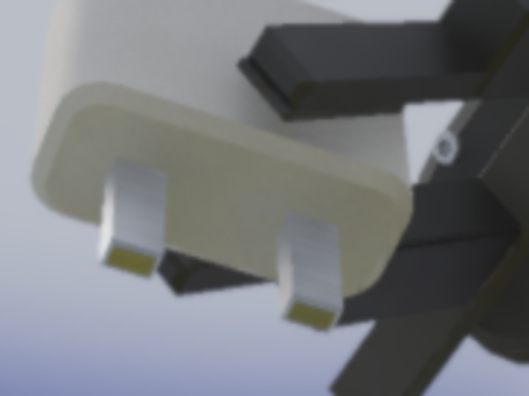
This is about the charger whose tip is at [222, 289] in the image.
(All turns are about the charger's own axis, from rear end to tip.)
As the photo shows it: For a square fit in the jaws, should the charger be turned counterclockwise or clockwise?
clockwise

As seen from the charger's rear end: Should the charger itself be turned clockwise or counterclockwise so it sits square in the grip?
counterclockwise
